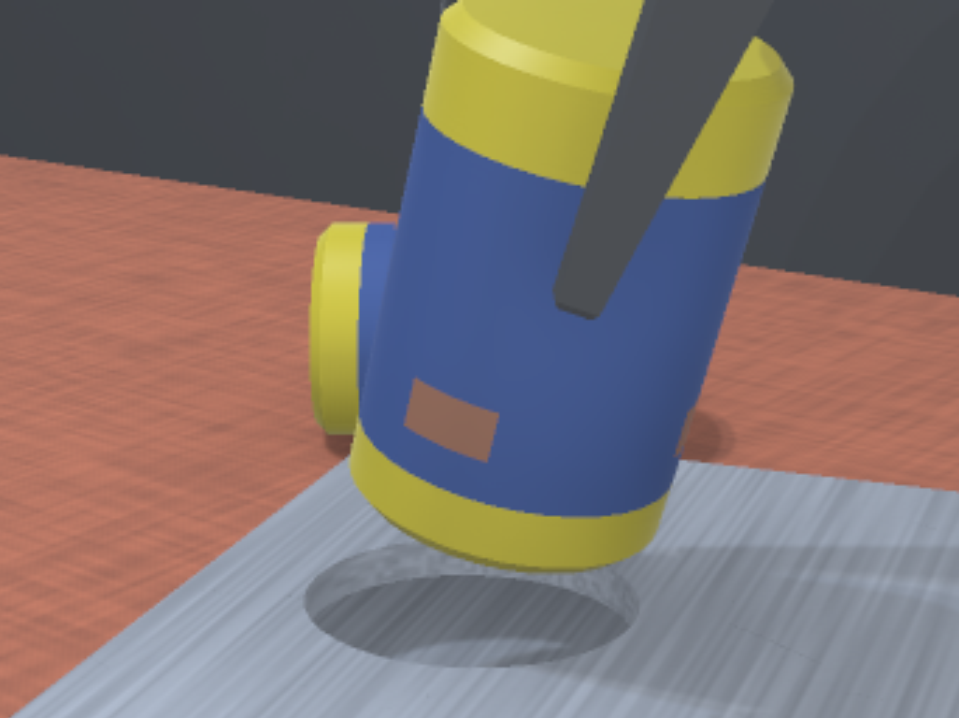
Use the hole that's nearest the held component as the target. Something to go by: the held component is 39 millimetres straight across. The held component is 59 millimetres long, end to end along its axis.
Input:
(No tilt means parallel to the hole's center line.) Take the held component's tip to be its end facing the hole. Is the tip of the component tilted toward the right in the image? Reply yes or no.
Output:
no

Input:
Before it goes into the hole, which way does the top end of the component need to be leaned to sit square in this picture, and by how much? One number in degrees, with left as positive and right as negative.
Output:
11°

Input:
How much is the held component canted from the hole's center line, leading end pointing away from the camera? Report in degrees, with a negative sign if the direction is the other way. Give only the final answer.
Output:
+6

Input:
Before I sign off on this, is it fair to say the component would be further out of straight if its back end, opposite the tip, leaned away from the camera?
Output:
No

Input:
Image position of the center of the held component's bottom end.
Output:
[499, 502]

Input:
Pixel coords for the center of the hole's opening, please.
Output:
[469, 598]

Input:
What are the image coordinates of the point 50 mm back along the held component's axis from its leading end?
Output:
[600, 109]

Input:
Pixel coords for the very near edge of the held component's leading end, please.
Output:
[495, 568]

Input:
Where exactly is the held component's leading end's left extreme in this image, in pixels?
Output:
[362, 476]

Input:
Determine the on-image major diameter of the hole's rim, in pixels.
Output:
334 px

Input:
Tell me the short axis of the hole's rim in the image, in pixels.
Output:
129 px

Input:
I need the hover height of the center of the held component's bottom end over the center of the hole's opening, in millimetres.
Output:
12.2 mm

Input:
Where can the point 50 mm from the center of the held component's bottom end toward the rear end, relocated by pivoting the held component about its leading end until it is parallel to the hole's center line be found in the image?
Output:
[511, 91]

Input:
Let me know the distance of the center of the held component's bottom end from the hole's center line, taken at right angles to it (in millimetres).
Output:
4.1 mm
